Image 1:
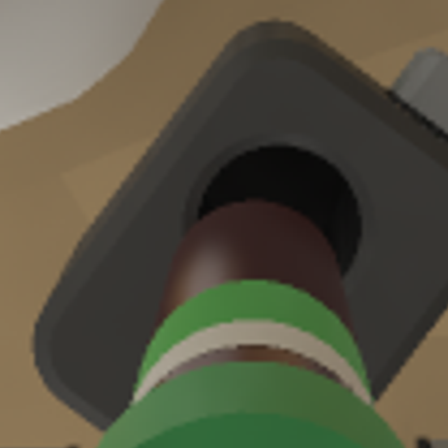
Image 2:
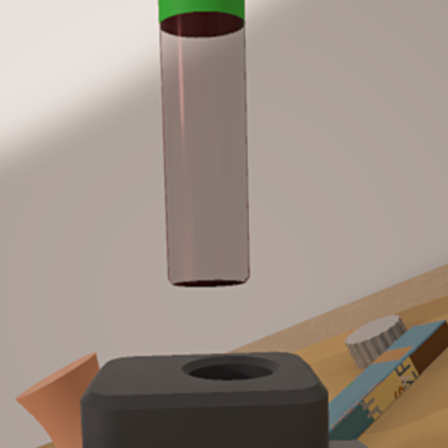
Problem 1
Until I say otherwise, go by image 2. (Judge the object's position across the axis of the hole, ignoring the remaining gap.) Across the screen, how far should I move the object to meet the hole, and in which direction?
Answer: 3 mm to the right
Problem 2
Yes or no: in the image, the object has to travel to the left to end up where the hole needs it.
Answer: No
